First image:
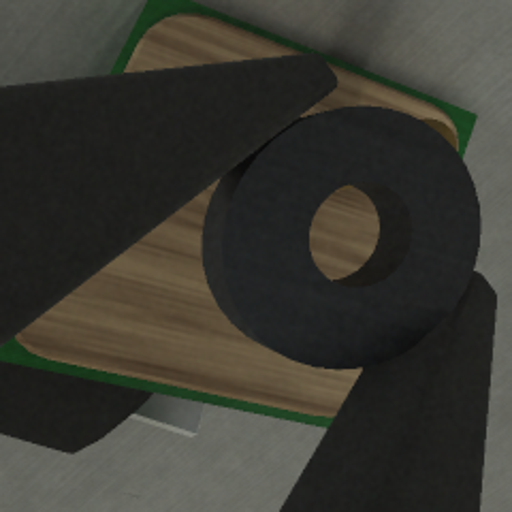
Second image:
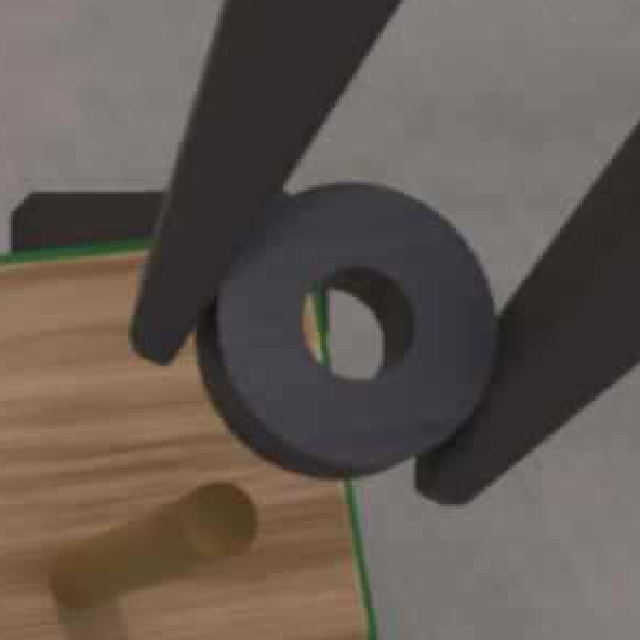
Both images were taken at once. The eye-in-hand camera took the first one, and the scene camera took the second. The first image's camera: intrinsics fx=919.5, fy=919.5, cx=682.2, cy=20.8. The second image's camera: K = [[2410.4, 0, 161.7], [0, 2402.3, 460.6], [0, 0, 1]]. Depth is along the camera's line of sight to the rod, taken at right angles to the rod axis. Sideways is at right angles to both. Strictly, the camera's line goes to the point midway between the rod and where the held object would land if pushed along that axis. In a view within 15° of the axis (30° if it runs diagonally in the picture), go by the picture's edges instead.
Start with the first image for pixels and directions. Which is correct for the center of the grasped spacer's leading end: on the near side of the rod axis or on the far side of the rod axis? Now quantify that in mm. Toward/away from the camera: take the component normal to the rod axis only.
13.6 mm to the near side
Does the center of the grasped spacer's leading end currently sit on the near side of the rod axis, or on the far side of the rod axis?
near side
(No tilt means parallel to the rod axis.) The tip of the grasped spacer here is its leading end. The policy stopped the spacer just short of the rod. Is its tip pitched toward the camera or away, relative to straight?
Its tip is pitched toward the camera.
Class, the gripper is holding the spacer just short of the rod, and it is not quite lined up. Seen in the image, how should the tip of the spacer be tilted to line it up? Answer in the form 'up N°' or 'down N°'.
down 2°
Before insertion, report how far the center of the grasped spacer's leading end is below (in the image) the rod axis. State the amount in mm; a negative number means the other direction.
7.2
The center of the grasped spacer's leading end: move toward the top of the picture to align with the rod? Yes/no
yes
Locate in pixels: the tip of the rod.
(429, 147)
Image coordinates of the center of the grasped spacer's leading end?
(332, 231)
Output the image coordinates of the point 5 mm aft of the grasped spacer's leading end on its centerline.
(349, 232)
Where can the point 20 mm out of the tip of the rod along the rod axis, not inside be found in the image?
(499, 131)
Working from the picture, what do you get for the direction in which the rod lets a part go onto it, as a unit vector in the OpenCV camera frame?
[-0.56, 0.19, 0.81]
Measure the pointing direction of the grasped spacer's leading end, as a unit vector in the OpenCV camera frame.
[-0.61, 0.15, 0.78]
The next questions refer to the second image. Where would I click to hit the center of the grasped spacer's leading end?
(329, 343)
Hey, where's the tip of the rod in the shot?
(221, 520)
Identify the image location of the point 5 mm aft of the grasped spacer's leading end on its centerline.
(346, 331)
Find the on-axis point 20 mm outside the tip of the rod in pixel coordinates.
(297, 488)
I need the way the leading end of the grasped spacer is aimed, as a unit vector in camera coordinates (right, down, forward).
[-0.20, 0.15, 0.97]
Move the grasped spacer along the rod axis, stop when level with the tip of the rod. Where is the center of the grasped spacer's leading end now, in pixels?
(294, 363)
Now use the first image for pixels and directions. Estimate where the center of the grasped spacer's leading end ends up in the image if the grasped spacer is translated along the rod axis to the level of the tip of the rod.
(310, 231)
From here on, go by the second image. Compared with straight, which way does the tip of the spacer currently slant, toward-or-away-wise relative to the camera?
Away from the camera
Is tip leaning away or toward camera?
away
